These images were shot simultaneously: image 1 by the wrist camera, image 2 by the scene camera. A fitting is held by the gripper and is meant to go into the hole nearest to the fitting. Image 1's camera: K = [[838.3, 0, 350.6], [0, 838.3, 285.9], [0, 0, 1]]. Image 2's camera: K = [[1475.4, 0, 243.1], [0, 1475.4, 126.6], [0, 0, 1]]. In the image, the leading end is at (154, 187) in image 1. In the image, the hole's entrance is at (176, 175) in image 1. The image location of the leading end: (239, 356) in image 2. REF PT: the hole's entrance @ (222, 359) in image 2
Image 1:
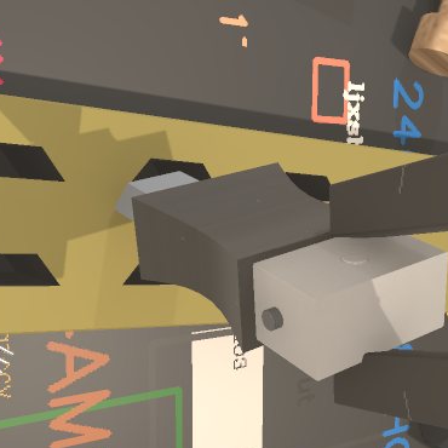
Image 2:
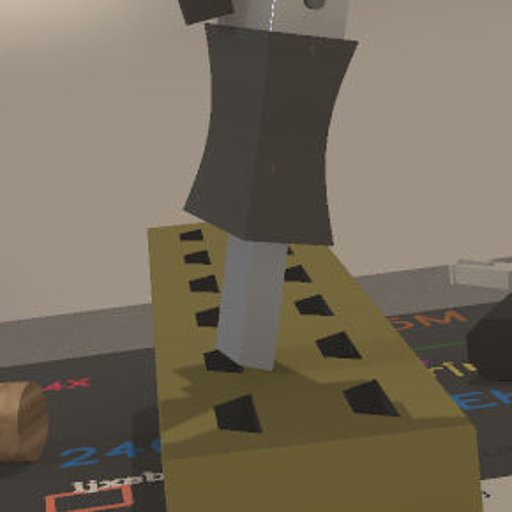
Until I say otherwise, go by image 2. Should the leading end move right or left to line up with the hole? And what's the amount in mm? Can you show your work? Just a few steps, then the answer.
Leading end at (239, 356), hole at (222, 359)
Gap along the axis ≈ 1.6 mm
Pushed straight in, it lands at (240, 366)
Its miss has a component of 17.4 px right
Scale that way ≈ 5.78 px/mm
Offset = 17.4 / 5.78 = 3.0 mm
Answer: 3.0 mm left

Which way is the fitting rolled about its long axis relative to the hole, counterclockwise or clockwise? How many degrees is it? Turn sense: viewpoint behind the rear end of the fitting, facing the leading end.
17° counterclockwise

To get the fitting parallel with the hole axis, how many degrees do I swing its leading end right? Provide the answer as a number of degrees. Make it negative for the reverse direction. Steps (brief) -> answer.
Leading end at (239, 356)
50 mm back along its center line: (273, 66)
If it were straight, that would be at (210, 66)
The difference has a component of 63.5 px right
At about 5.93 px/mm, that's 63.5 / 5.93 = 10.7 mm
Its rear end leans asin(10.7 / 50) = 12° that way, so its leading end points left
Answer: +12

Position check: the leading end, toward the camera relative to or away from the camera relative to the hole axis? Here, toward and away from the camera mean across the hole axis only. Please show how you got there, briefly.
Image 2: leading end at (239, 356), hole at (222, 359)
Image 1: leading end at (154, 187), hole at (176, 175)
Let g be the gap along the axis, d the offset away from image 2's camera, and s the offset to the right in image 2
s ≈ 3.0 mm
In image 2 it looks 0.2 mm out along the axis: 0.97 g + 0.24 d = 0.2
In image 1 it looks -4.3 mm out along the axis: 0.51 g + 0.86 d - 0.05 s = -4.3
Solving: g = 1.6 mm, d = -5.8 mm
Answer: Toward

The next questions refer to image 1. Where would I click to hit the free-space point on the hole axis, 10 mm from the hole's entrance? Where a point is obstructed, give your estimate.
(202, 177)

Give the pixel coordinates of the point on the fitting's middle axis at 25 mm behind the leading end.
(218, 222)

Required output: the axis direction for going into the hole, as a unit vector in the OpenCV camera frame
[-0.67, -0.14, 0.73]

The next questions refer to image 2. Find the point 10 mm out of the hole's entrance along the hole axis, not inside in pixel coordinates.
(216, 303)

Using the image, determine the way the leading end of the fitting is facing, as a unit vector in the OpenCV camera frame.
[-0.12, 0.99, 0.07]

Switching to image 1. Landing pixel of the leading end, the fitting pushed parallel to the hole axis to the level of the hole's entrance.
(150, 186)
